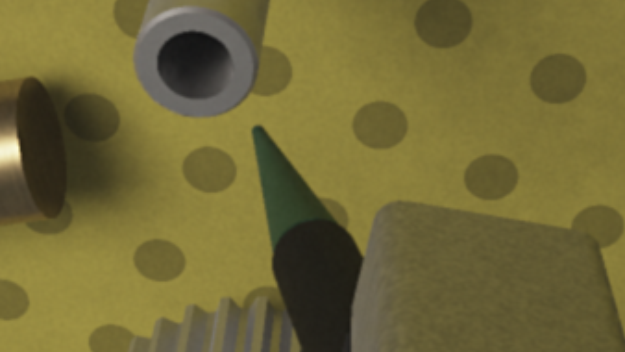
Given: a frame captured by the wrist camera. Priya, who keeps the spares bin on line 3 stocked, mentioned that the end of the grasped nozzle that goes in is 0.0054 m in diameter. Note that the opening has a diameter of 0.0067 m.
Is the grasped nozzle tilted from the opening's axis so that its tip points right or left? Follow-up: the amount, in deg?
11 degrees left
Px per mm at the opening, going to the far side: 10.2
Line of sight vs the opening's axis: 29 degrees

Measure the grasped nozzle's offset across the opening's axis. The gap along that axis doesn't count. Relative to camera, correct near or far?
Near

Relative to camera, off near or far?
Far
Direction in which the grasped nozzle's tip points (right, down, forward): [-0.23, -0.40, 0.89]
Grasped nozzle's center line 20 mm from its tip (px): (301, 228)
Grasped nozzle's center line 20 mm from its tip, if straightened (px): (236, 270)
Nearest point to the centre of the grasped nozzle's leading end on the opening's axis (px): (185, 105)
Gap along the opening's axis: 7.1 mm
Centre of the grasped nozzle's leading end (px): (257, 130)
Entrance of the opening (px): (195, 65)

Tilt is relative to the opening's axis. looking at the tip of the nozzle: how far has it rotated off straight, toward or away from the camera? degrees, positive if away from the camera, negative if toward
+12°
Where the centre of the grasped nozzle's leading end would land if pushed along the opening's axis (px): (264, 90)
